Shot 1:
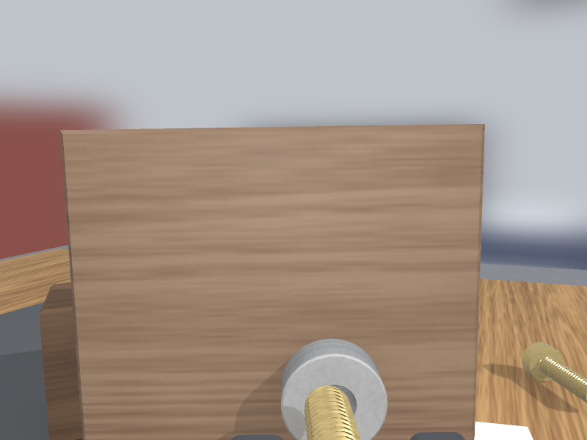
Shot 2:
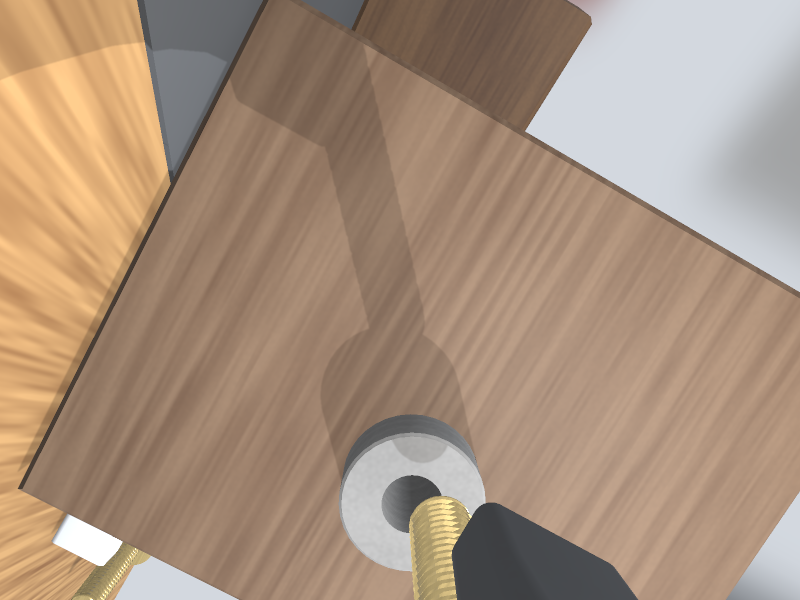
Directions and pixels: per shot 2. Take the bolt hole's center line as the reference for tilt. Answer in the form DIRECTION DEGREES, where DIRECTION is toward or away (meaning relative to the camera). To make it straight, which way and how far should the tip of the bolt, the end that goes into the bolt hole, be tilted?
away 2
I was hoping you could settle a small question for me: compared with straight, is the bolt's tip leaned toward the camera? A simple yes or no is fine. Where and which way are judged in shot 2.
Yes
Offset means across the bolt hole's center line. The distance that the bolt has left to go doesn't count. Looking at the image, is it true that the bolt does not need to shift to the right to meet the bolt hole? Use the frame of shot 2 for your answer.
Yes
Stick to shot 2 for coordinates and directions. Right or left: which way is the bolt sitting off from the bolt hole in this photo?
right
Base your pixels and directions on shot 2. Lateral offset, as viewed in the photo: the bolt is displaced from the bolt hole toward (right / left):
Right
